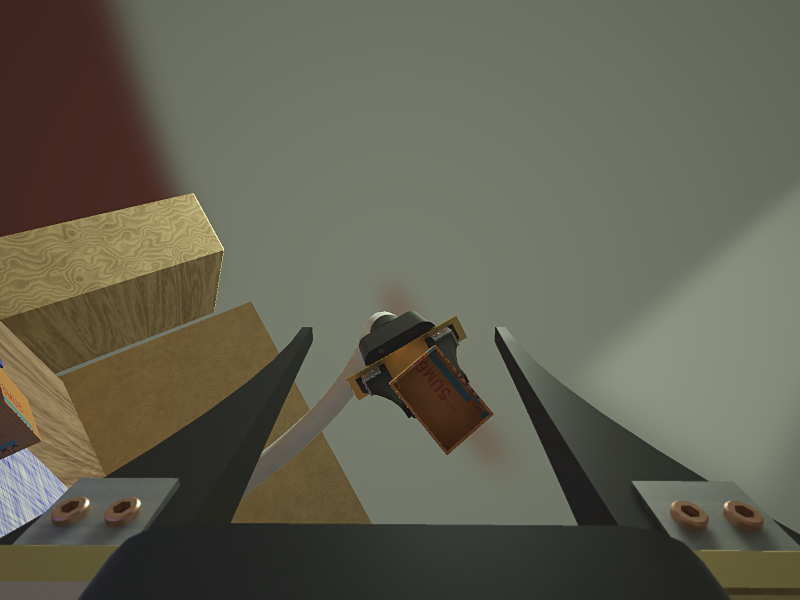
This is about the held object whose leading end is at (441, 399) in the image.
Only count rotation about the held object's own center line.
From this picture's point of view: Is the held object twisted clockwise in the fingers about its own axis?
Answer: no

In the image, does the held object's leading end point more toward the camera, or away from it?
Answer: toward

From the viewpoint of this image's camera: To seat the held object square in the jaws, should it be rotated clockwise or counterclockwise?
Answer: clockwise
